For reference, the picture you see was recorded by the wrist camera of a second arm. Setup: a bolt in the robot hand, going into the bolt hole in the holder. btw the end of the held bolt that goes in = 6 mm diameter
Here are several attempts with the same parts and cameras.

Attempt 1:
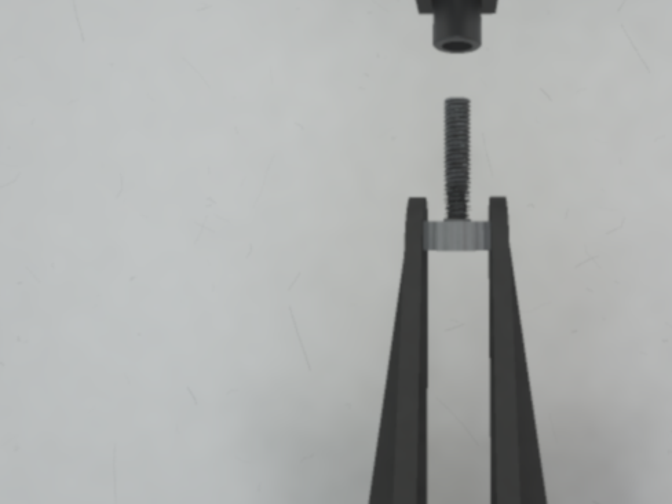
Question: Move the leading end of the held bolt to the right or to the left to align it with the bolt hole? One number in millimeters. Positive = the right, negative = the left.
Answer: 0.0
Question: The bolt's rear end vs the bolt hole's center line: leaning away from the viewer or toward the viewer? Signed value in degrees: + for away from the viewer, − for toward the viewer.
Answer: 0
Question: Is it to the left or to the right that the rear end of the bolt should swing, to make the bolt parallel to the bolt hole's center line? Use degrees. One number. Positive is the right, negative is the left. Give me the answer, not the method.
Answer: 0

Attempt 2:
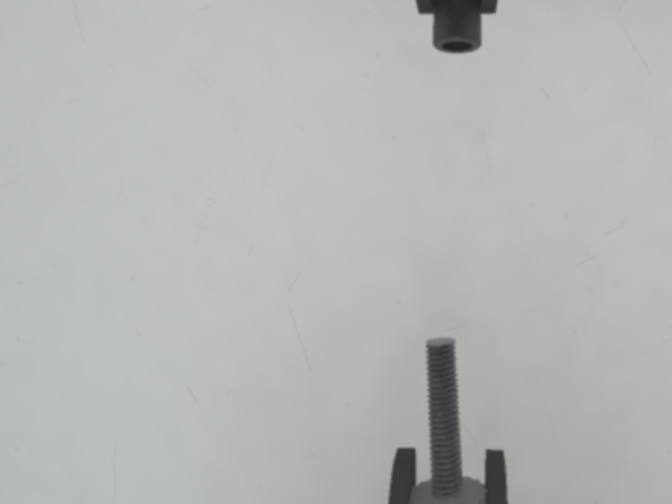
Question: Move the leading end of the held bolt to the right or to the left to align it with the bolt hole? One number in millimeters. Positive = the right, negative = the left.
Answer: 3.3
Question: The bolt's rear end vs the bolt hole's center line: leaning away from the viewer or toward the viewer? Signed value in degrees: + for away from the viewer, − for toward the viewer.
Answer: -2
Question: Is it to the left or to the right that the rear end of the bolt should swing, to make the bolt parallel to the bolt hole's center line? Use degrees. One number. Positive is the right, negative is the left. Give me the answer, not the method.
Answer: -3

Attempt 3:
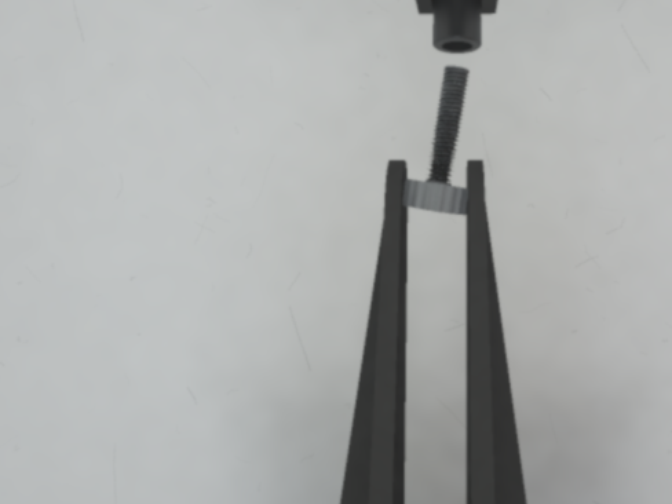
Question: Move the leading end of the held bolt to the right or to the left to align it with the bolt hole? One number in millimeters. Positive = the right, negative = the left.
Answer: 0.0
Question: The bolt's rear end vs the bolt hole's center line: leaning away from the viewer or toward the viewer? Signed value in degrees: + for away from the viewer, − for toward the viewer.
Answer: 4
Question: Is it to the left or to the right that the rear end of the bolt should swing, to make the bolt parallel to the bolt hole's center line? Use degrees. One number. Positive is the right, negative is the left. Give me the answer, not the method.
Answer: 9

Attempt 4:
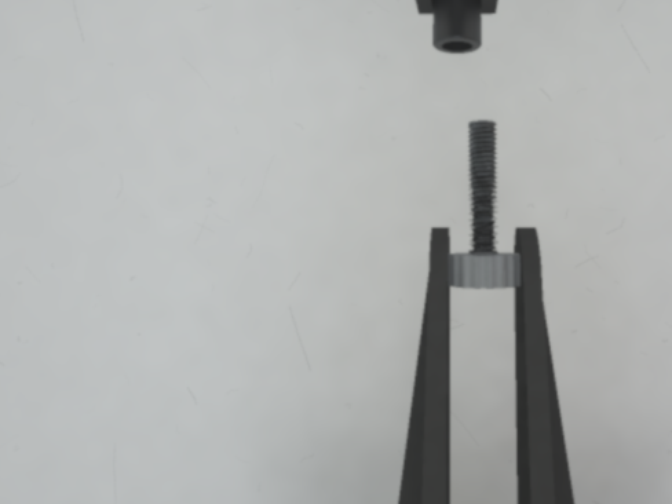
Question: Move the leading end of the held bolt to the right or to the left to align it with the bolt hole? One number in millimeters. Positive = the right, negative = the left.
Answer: -5.2
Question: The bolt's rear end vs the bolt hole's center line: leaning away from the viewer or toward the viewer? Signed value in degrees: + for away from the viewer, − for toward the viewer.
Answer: 0
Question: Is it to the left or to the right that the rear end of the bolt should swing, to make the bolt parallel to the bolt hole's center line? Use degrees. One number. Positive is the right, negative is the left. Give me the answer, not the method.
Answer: 0

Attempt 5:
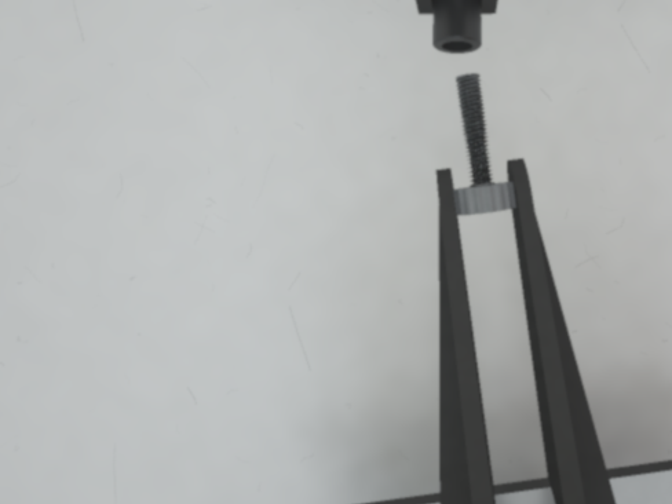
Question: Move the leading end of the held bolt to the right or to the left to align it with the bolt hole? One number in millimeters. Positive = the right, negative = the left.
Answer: -2.3
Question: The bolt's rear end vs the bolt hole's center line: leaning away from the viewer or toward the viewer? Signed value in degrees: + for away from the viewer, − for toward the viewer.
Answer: 6
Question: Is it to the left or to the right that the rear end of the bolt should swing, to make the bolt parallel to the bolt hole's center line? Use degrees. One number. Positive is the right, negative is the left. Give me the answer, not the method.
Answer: -8

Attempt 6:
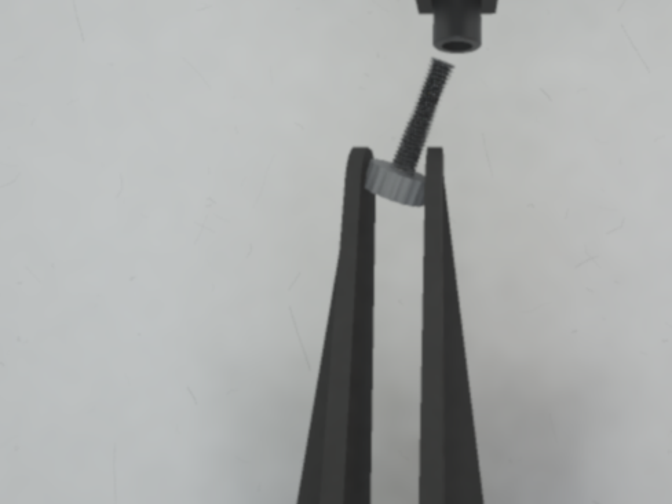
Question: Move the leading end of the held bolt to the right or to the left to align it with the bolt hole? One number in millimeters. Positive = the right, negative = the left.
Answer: 3.0
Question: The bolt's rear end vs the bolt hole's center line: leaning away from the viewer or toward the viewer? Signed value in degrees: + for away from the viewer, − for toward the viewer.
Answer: 13
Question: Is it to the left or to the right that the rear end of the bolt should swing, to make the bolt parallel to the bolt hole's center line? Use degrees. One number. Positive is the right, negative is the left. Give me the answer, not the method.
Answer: 21

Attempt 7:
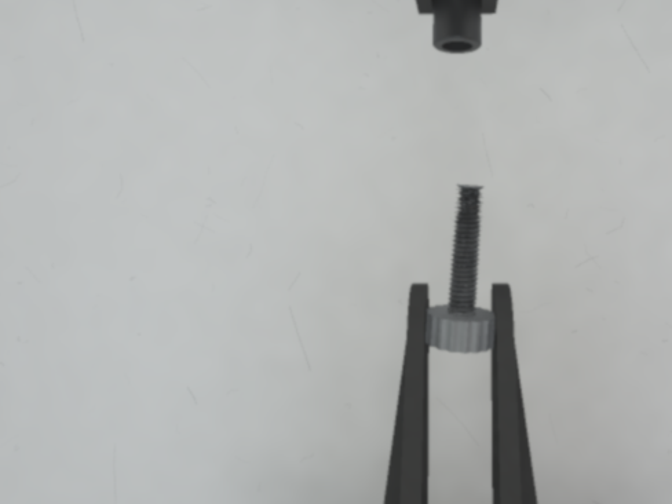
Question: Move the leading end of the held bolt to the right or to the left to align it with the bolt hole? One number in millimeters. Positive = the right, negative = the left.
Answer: -2.7
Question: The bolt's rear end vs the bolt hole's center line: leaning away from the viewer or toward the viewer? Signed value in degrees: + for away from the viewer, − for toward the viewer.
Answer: 5
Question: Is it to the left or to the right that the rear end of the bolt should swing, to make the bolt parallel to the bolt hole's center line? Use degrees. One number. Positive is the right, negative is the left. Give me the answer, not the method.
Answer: 4

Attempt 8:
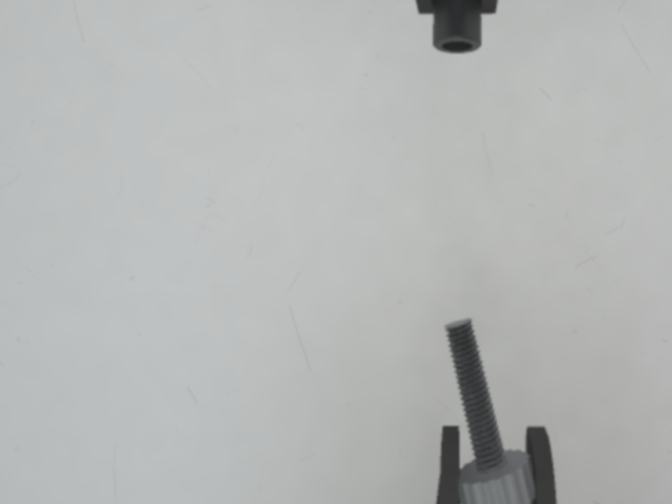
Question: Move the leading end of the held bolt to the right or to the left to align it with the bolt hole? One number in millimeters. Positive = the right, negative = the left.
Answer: -0.1
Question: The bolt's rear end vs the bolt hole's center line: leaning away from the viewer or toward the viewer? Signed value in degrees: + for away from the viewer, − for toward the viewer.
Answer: -5
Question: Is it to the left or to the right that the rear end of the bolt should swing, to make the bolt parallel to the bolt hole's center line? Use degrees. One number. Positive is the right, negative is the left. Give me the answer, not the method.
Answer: -14
